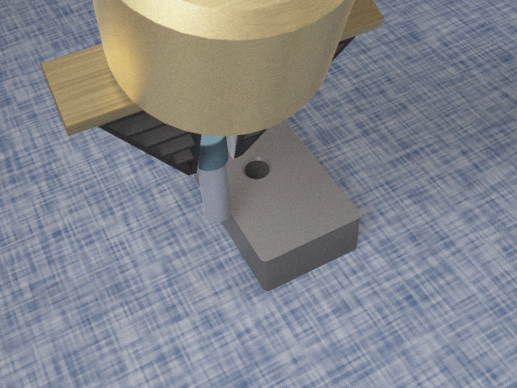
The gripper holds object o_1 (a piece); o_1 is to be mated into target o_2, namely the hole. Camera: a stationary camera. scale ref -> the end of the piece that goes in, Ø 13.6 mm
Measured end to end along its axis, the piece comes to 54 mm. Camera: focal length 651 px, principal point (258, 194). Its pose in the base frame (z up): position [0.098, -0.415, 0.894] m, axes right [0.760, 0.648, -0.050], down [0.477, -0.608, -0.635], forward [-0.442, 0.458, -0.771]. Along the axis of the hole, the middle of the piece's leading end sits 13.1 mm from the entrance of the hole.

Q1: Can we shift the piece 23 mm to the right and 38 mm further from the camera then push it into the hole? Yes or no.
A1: No. Swing the piece's tail end 3° nearer to the camera, pivoting on its tip. Then make that move, and guide it straight in.
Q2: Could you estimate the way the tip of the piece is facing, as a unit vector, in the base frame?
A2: [0.03, -0.04, -1.00]
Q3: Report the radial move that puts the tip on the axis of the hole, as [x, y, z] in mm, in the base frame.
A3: [-12.0, 42.7, 0.0]
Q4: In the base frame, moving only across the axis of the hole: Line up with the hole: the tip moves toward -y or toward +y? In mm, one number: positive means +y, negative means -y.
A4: 43
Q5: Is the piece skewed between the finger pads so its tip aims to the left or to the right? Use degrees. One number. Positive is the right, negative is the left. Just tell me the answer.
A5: -2
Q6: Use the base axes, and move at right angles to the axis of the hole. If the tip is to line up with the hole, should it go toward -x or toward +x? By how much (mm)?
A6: -x, 12 mm
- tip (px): (218, 211)
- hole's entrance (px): (256, 167)
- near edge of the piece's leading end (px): (219, 222)
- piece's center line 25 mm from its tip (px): (213, 177)
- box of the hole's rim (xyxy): [244, 158, 269, 177]
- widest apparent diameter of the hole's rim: 25 px
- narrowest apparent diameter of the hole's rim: 19 px
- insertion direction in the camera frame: [0.05, 0.64, 0.77]
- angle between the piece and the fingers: 24°
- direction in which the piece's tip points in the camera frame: [0.05, 0.67, 0.74]
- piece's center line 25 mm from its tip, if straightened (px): (212, 179)
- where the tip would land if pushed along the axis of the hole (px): (220, 227)
